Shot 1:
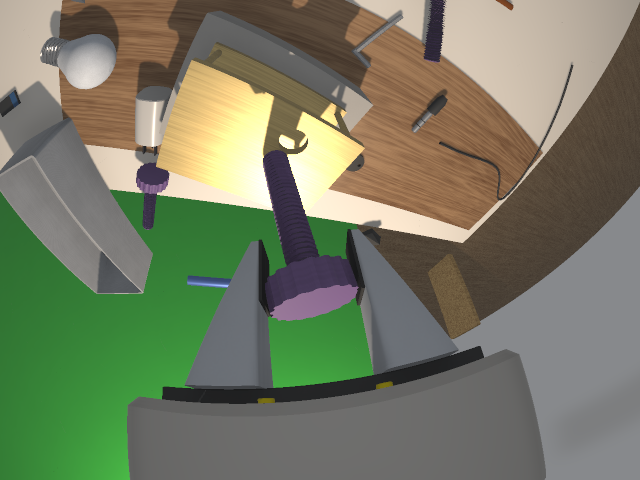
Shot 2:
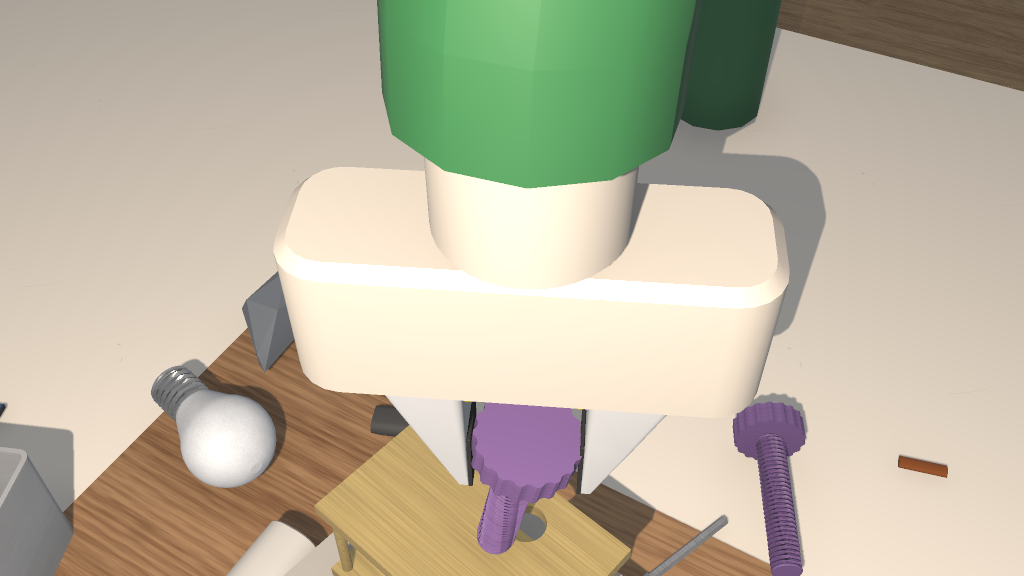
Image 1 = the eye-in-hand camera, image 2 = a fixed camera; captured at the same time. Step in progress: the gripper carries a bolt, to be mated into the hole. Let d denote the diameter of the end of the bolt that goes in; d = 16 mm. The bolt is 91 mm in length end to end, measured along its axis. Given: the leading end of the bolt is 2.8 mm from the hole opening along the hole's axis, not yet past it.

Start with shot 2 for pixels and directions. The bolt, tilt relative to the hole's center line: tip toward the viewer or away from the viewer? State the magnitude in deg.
Away, 8 degrees

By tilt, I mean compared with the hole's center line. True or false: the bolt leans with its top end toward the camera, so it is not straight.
True

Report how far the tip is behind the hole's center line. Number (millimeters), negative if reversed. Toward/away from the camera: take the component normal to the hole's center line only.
-7.9

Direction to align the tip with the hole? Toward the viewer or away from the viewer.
Away

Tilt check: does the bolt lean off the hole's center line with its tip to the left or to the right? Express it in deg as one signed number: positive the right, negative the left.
-8

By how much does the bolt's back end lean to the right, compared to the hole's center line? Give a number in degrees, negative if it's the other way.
8
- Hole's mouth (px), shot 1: (293, 142)
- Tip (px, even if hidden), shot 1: (274, 159)
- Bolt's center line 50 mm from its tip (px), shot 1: (292, 225)
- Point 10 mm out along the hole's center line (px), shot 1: (294, 151)
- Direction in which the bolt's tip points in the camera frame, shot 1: [-0.28, -0.82, 0.49]
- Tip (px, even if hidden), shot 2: (495, 536)
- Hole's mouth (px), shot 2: (526, 523)
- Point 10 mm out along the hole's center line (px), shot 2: (526, 510)
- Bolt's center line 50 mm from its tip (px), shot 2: (512, 486)
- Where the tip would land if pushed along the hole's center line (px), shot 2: (495, 540)
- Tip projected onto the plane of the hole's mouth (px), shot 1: (274, 157)
